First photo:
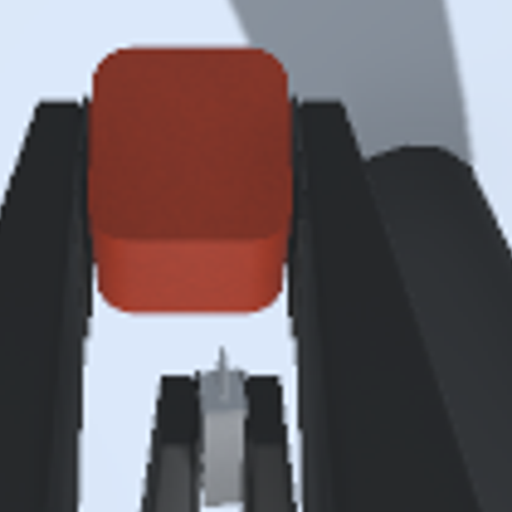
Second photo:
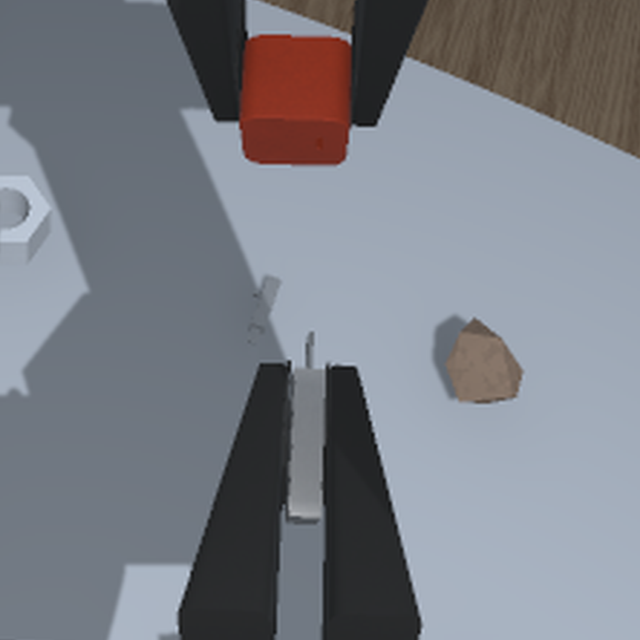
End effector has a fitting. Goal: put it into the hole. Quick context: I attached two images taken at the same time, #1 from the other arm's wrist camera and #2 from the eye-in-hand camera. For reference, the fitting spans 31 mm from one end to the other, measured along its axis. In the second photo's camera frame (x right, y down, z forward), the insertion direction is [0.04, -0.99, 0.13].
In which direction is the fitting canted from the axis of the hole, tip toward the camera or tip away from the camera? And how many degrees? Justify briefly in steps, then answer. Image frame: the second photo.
If it were straight, the fitting would be seen about 77° from end-on
It's seen about 67° from end-on
Its back end leans 77 - 67 = 10° toward the camera, so its tip points away from the camera
Answer: Away, 10 degrees
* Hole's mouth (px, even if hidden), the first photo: (232, 225)
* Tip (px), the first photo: (223, 359)
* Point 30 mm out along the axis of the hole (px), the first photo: (226, 345)
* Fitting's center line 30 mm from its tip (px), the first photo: (219, 483)
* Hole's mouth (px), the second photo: (319, 143)
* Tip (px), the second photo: (309, 335)
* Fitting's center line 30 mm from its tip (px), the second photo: (303, 512)
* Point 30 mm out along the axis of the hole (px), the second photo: (312, 308)
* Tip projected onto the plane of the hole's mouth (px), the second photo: (317, 143)
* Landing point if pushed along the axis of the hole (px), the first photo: (229, 223)

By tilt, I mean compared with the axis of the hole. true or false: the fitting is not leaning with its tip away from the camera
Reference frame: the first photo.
false
